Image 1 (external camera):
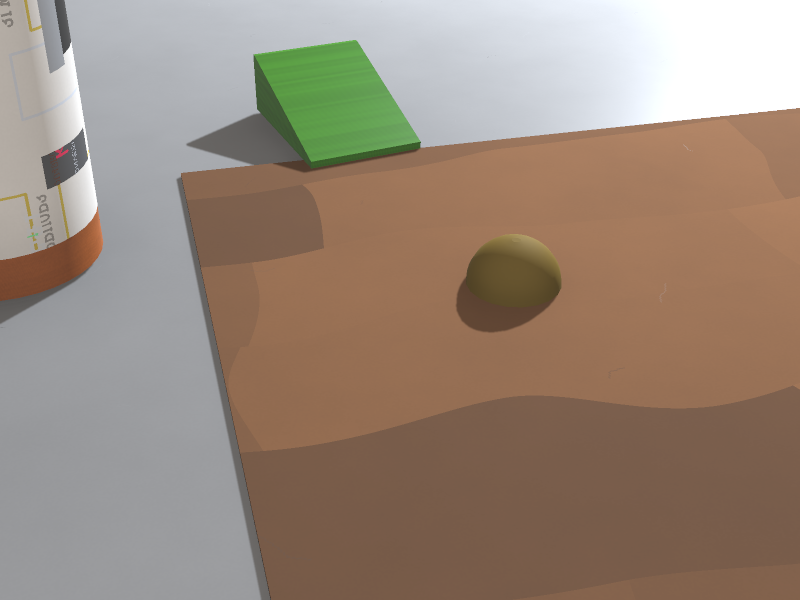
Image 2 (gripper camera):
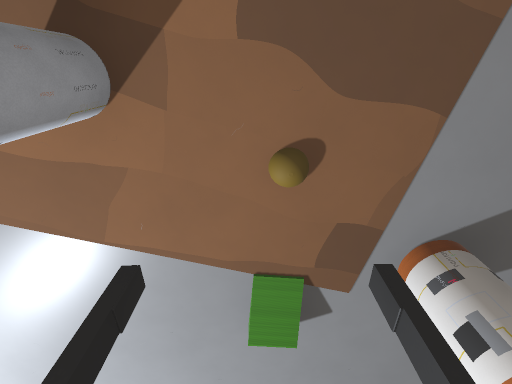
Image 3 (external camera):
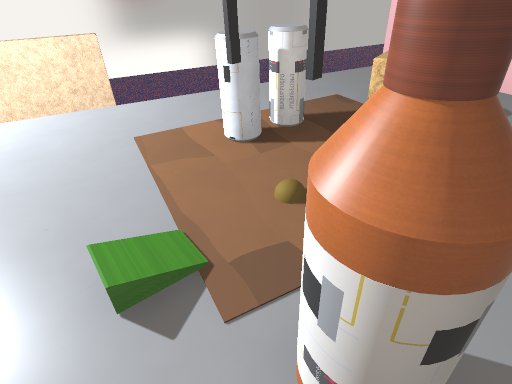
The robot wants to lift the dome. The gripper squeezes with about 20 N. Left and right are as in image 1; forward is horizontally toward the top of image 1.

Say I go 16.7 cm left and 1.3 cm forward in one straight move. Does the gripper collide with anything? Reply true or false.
true
